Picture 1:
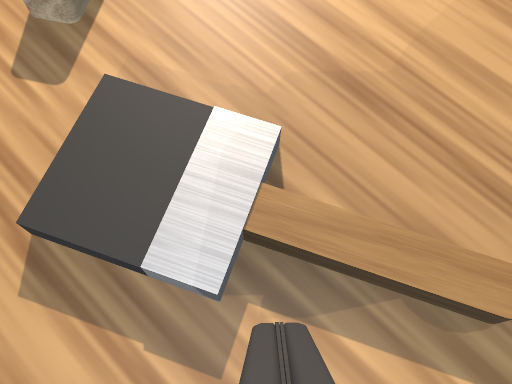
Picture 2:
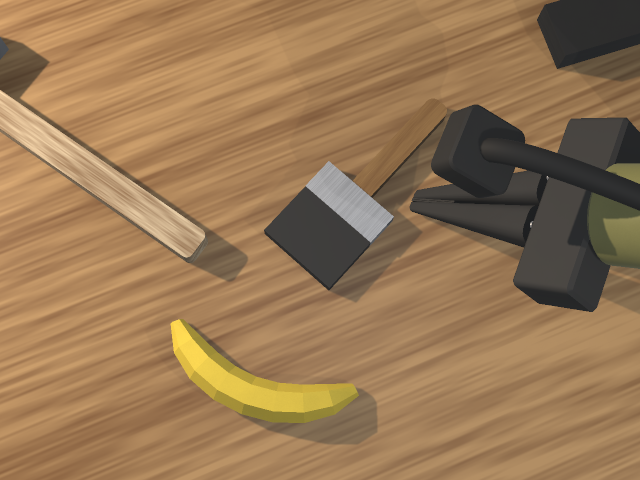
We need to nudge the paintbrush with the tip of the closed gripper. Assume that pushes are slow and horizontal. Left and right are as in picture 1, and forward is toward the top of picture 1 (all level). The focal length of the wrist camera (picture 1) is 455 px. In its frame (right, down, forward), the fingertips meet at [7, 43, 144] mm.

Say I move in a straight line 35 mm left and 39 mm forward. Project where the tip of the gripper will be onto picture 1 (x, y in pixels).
[177, 211]

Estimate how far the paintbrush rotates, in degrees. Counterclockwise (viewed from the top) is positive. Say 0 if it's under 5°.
-19
